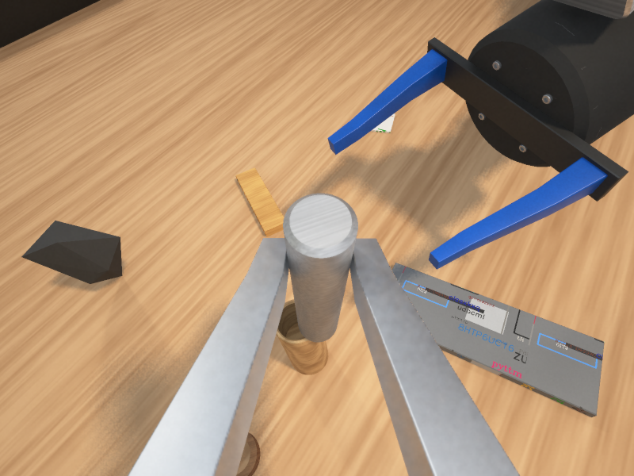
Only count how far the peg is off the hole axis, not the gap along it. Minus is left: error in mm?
11 mm
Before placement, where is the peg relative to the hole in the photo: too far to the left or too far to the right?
It's too far to the right.
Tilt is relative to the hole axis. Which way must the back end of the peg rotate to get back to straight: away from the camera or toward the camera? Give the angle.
Away from the camera, 9°
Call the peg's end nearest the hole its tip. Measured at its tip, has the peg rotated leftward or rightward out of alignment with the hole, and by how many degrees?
Leftward, 4°
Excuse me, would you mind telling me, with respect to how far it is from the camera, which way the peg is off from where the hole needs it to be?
Too near the camera
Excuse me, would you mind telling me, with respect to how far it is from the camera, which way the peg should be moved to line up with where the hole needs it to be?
Farther from the camera
